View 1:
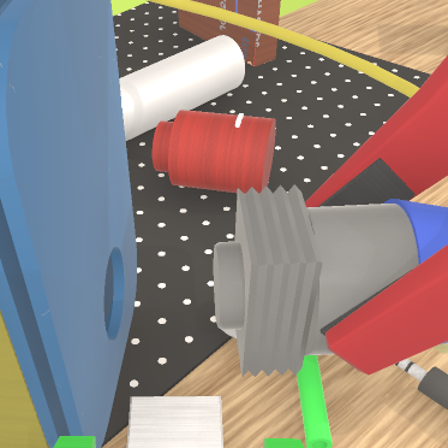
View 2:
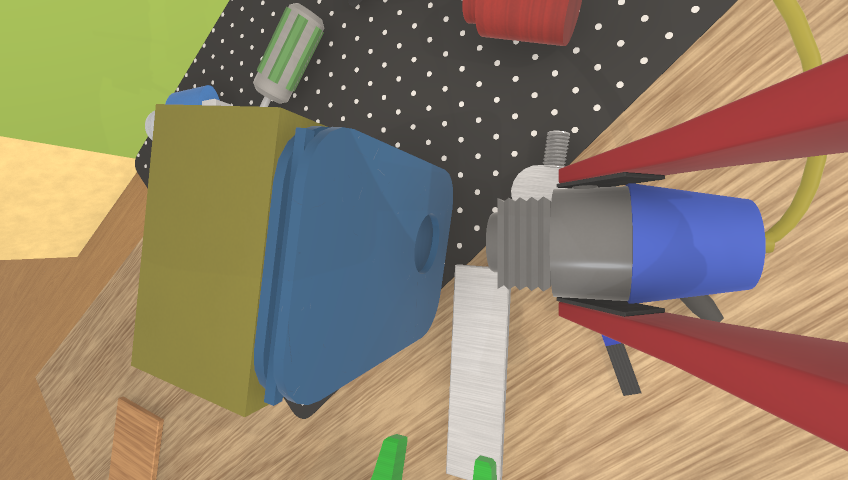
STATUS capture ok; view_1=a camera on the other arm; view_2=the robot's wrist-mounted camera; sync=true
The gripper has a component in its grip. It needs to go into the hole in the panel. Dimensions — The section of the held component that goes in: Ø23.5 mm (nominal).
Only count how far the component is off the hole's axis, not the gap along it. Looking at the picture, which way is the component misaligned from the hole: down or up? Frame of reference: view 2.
Up

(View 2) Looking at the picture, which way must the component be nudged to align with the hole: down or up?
Down
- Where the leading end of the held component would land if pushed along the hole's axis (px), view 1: (118, 281)
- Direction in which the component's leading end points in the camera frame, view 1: [-1.00, 0.05, 0.02]
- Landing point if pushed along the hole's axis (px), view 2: (429, 232)
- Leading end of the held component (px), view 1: (216, 286)
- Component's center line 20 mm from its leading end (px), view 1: (290, 283)

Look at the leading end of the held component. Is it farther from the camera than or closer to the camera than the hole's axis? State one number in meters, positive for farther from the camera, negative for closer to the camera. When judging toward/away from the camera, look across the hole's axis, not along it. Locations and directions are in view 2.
-0.0004
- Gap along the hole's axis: 0.0271 m

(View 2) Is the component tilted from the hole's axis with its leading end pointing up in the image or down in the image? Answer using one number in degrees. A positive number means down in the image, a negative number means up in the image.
9
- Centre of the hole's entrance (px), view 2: (427, 244)
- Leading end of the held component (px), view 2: (492, 242)
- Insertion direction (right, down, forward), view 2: [-0.91, -0.15, 0.39]
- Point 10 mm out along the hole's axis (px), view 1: (151, 296)
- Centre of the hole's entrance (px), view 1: (114, 294)
